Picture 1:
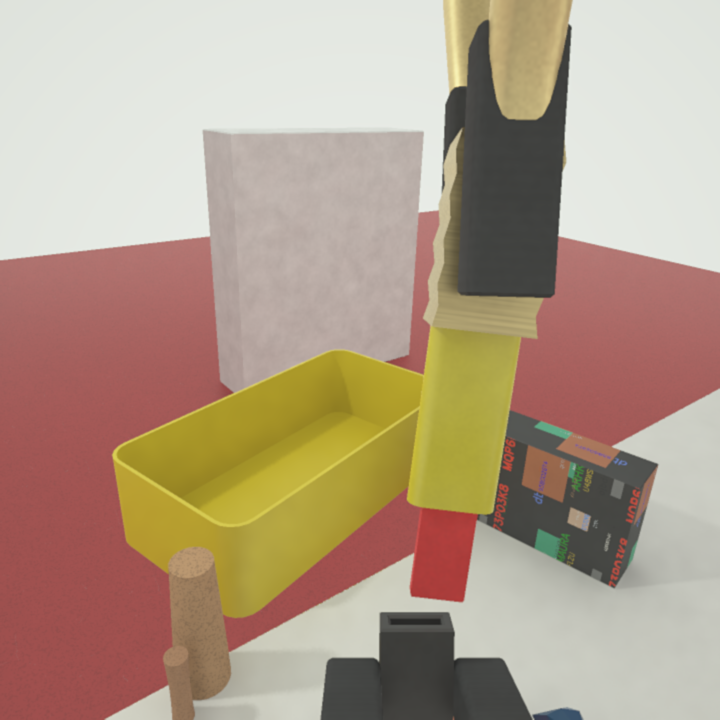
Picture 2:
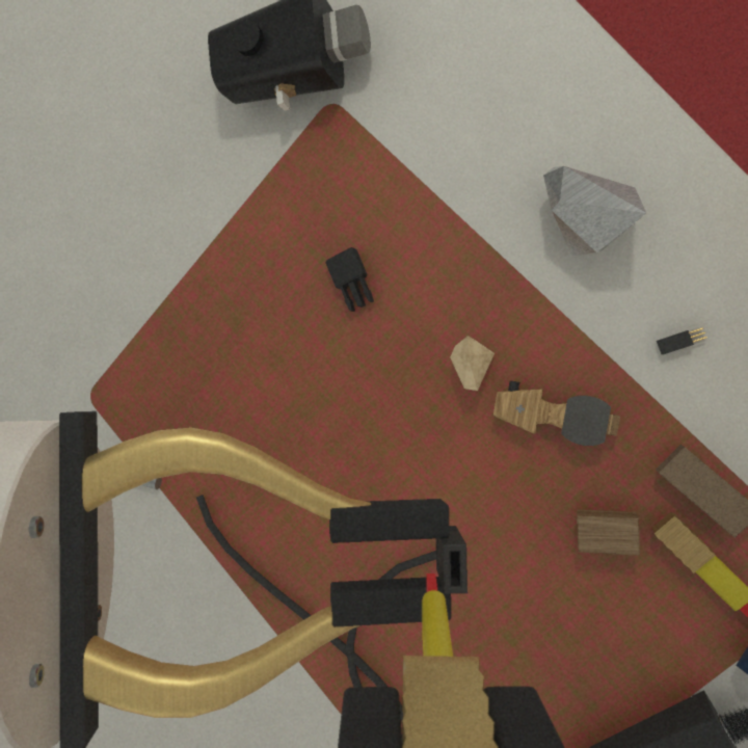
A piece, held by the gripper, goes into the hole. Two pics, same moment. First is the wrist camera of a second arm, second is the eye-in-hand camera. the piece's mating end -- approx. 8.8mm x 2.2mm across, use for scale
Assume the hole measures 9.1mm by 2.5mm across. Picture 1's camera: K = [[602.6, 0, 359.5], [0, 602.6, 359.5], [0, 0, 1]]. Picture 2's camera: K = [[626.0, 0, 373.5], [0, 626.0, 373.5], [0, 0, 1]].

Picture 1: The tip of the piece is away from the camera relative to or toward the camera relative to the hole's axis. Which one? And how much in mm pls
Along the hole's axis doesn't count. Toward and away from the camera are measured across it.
Toward, 6.8 mm
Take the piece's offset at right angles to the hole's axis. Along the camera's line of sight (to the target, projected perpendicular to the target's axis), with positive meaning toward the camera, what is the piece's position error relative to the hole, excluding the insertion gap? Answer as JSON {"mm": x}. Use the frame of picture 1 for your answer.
{"mm": 6.8}
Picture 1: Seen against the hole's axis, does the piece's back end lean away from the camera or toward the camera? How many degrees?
Toward, 2°
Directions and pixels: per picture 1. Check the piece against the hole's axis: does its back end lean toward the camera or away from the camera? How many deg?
Toward, 2°
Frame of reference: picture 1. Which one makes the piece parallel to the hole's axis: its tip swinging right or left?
Right
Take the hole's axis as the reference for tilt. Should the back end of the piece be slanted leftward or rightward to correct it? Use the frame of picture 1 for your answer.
It should be slanted leftward.
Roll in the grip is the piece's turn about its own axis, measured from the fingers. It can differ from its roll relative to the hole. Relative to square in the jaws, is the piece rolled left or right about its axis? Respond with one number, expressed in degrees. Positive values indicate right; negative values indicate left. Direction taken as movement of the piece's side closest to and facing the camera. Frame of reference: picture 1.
0
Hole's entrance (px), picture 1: (416, 620)
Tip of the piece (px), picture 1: (436, 596)
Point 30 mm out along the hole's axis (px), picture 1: (417, 455)
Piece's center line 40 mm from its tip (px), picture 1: (471, 357)
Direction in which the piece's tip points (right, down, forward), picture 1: [-0.12, 0.98, 0.16]
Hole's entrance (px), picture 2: (455, 569)
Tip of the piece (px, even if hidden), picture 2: (431, 589)
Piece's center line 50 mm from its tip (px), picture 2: (442, 715)
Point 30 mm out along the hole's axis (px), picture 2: (472, 608)
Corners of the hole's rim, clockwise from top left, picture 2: (450, 552), (459, 552), (460, 586), (451, 587)
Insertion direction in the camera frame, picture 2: [0.01, 0.03, 1.00]
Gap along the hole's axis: 8.3 mm
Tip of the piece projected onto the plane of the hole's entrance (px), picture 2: (428, 579)
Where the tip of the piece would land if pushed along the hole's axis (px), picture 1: (435, 643)
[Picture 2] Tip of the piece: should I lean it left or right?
Left.
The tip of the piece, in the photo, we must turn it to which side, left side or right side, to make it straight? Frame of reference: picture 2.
left
